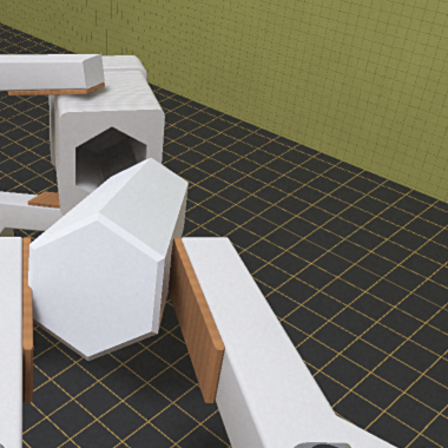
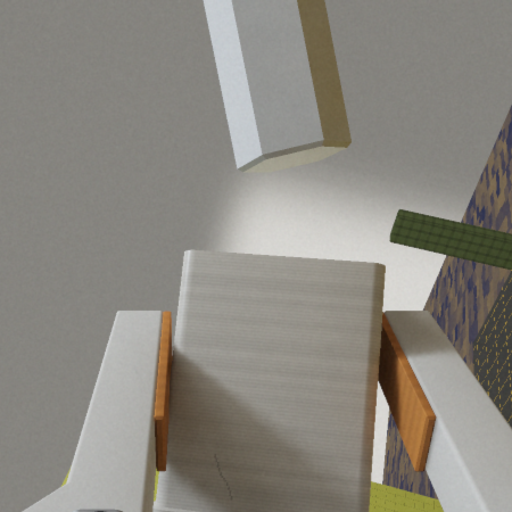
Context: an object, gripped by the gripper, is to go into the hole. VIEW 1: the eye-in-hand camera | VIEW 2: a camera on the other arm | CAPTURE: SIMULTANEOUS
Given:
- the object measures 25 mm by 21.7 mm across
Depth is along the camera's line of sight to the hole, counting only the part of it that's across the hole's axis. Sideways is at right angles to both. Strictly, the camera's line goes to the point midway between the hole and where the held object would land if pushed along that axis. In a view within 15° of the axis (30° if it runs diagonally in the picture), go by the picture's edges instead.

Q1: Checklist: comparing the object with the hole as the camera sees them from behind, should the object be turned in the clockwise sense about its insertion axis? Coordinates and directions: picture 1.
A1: No

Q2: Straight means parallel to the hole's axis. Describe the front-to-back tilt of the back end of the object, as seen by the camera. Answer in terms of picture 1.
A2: Leaning toward the camera

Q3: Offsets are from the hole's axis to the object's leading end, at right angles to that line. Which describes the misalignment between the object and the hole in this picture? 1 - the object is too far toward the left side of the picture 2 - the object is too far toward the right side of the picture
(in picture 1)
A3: 2

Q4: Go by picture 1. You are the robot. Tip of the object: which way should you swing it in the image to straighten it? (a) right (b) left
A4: b

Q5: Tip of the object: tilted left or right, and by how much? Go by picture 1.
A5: Right by 9°
